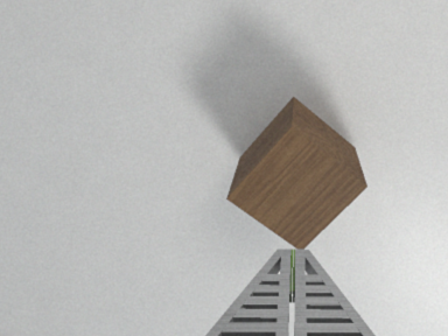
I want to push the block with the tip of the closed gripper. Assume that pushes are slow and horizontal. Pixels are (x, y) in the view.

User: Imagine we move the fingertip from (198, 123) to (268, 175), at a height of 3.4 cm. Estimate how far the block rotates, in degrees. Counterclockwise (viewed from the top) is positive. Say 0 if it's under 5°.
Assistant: 16
